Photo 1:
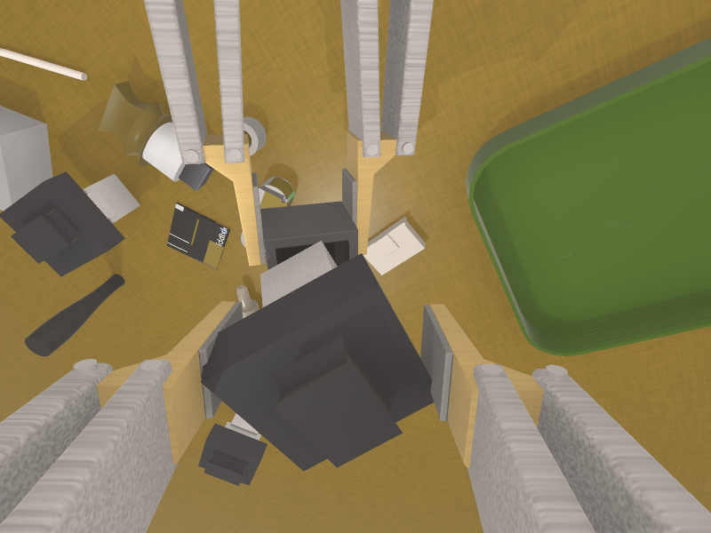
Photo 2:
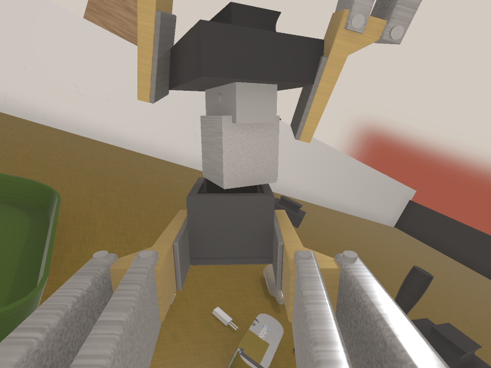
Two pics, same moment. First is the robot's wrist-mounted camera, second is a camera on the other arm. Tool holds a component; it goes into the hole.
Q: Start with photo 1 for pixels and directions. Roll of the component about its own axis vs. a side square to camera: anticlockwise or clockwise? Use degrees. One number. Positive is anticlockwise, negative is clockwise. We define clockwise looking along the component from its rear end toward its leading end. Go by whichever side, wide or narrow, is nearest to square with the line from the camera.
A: 17
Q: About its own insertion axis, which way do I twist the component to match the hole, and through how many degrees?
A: Clockwise, through 25 degrees.
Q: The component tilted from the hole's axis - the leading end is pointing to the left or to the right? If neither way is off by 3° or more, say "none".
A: none
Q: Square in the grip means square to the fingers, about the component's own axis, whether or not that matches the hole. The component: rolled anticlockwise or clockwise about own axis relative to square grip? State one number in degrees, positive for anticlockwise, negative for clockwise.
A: 27
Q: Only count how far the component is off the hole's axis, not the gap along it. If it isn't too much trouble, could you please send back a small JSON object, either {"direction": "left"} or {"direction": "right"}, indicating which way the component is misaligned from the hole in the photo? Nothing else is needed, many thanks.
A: {"direction": "left"}
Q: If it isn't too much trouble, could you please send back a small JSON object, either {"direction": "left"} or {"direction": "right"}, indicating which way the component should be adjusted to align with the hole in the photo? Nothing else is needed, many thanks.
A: {"direction": "right"}
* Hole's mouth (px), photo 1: [314, 275]
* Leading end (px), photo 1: [307, 280]
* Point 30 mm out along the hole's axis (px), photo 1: [327, 319]
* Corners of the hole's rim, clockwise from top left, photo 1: [278, 250], [346, 242], [347, 297], [284, 306]
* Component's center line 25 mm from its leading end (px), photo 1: [316, 316]
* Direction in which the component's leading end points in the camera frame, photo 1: [-0.24, -0.50, 0.83]
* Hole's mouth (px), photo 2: [231, 185]
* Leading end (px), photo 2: [238, 179]
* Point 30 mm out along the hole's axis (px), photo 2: [230, 123]
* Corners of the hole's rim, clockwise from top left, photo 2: [206, 179], [257, 178], [262, 192], [199, 193]
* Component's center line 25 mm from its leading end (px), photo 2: [238, 128]
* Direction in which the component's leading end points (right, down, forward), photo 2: [0.00, 0.97, 0.24]
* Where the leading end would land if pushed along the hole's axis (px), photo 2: [238, 184]
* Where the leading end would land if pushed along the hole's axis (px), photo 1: [306, 277]
